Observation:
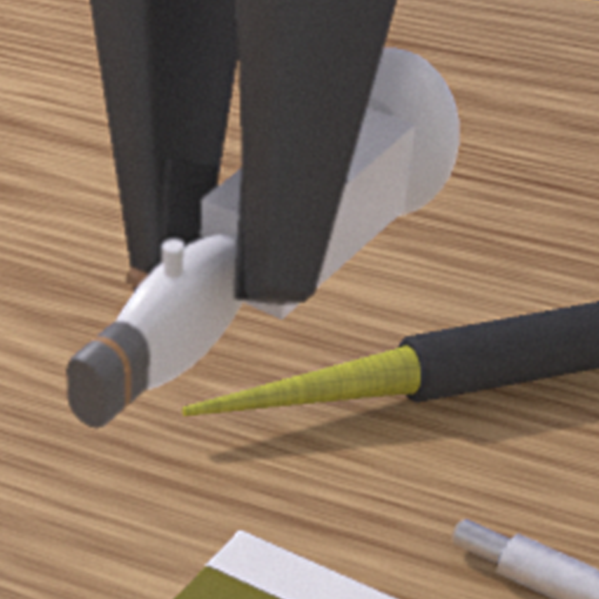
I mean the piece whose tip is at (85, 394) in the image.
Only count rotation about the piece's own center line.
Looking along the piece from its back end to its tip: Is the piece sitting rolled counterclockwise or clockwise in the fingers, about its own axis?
counterclockwise

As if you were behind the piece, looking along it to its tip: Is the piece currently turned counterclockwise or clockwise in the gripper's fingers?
counterclockwise

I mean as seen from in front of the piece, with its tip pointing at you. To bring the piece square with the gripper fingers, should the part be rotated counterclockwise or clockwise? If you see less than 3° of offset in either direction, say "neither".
counterclockwise

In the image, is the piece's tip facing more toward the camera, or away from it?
toward

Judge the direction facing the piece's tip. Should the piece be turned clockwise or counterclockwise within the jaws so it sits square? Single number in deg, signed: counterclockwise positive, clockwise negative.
+28
